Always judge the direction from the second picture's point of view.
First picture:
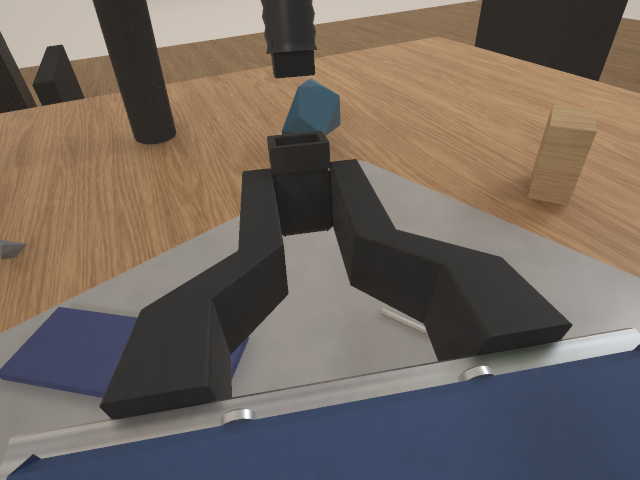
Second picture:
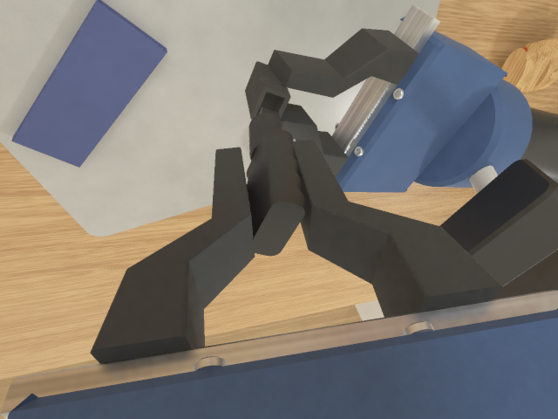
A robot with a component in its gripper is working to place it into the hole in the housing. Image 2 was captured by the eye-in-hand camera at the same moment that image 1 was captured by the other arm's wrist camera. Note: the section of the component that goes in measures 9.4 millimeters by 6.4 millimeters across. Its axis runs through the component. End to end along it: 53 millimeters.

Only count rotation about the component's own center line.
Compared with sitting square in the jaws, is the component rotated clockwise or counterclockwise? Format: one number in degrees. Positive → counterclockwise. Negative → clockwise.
-24

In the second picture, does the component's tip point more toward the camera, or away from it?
Away
